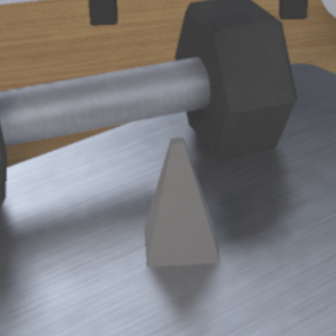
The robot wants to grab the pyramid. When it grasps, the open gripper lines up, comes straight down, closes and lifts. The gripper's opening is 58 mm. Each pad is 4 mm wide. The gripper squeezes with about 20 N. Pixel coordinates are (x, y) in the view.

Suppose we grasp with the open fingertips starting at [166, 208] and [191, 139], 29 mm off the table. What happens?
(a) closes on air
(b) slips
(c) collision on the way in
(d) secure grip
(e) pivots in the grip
d
